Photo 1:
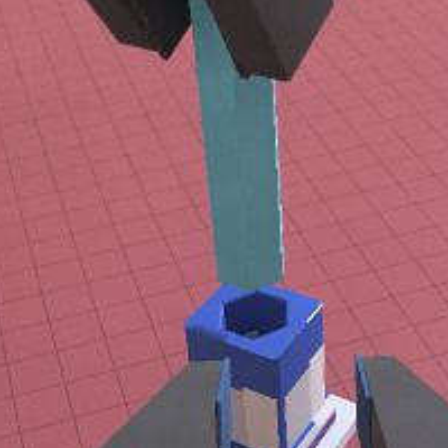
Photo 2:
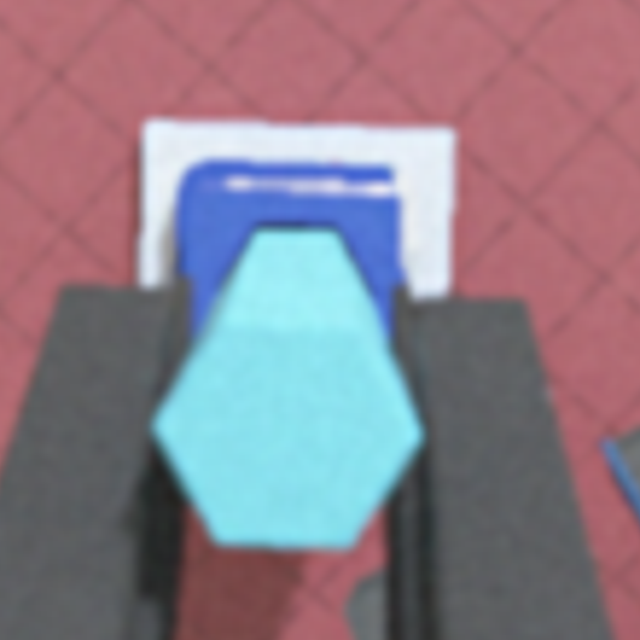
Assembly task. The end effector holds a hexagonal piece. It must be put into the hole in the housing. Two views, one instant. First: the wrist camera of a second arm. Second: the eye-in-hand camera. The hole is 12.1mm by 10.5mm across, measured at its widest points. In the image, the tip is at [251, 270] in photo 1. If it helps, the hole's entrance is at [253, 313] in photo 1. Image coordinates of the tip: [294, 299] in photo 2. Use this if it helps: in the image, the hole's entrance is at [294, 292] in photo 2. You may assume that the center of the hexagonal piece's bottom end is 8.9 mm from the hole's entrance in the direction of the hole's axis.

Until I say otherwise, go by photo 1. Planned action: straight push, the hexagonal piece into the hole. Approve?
Yes. It's lined up and straight, so push it straight in.
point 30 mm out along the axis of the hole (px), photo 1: [242, 157]
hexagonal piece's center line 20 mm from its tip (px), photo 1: [242, 162]
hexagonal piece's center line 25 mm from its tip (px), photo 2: [292, 329]
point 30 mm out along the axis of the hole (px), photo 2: [293, 325]
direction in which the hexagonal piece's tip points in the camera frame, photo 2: [0.03, -0.10, 0.99]
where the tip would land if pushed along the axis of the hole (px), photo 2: [294, 291]
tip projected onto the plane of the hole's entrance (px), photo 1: [254, 313]
